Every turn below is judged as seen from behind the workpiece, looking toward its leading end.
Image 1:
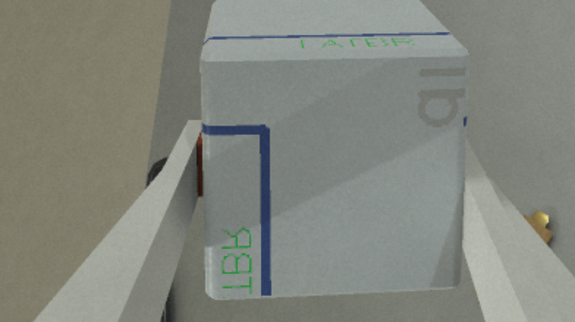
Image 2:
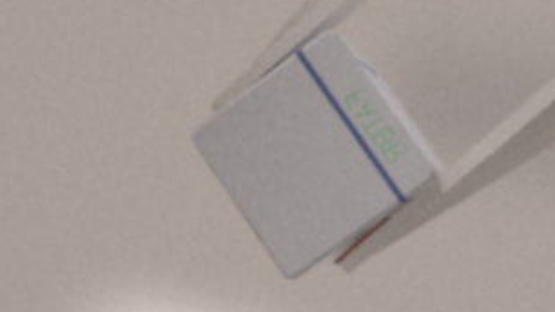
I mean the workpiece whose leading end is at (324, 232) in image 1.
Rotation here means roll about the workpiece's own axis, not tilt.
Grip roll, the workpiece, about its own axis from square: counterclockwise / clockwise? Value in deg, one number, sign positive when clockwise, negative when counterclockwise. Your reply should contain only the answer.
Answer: -5
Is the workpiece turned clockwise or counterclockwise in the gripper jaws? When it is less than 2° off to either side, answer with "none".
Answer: counterclockwise
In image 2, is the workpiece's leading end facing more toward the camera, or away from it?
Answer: toward
